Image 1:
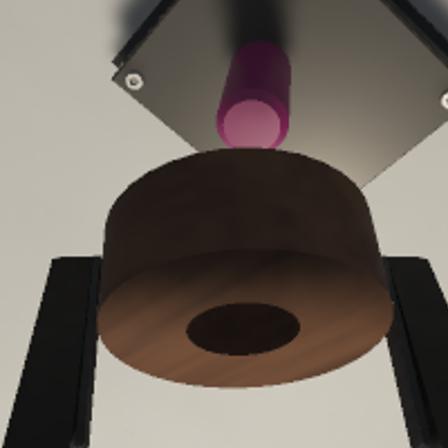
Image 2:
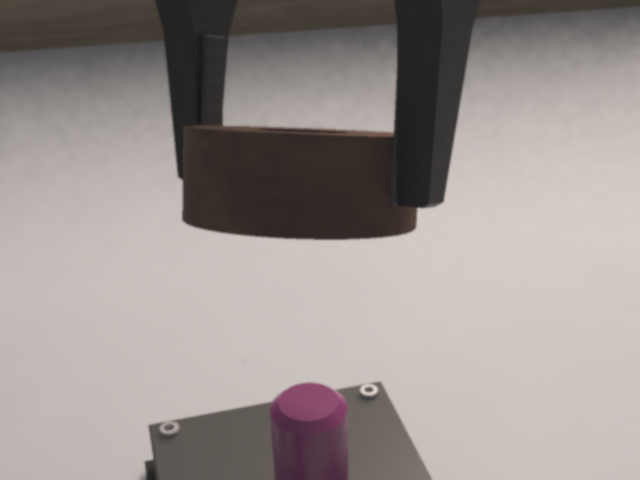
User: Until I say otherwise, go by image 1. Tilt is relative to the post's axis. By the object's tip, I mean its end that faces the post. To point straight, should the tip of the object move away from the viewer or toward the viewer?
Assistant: away
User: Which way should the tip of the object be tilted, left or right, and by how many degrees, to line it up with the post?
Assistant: Right, 10 degrees
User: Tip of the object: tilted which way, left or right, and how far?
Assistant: 10° to the left
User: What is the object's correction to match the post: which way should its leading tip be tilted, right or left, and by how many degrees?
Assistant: Right, 10 degrees
